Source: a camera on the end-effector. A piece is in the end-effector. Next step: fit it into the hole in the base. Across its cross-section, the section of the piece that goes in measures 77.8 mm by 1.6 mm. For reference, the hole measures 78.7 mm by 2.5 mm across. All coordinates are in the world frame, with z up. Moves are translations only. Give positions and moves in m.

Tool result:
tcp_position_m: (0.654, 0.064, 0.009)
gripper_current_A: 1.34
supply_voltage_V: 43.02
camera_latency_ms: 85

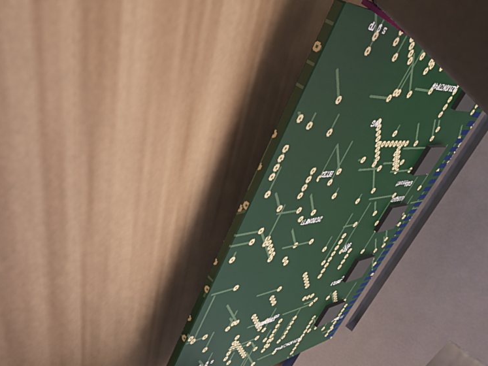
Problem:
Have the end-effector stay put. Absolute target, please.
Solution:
(0.654, 0.064, 0.009)
